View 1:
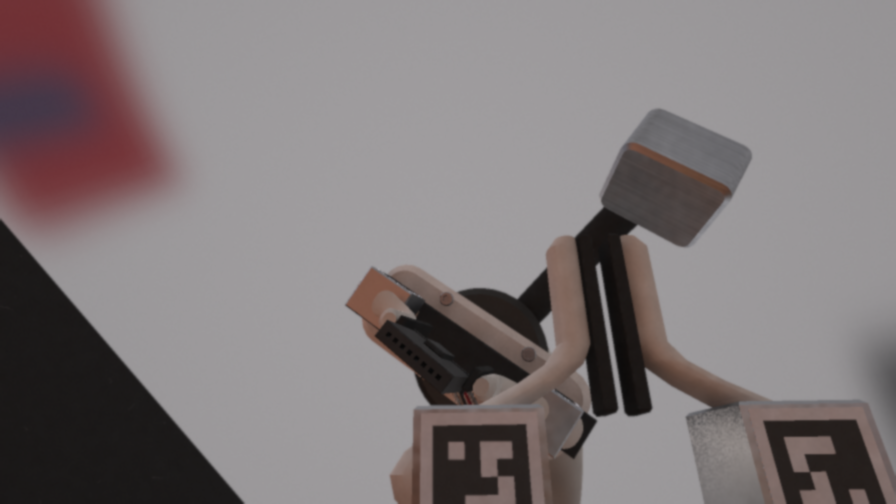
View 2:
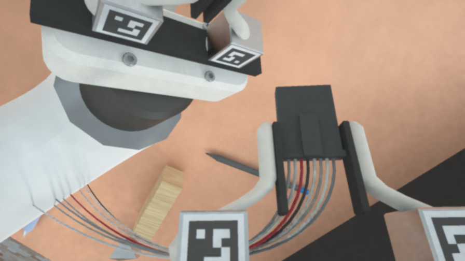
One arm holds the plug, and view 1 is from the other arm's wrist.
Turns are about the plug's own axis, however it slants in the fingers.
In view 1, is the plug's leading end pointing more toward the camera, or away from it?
Toward
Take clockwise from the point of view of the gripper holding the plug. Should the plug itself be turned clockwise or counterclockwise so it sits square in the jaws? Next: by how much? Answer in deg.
4.0 degrees clockwise
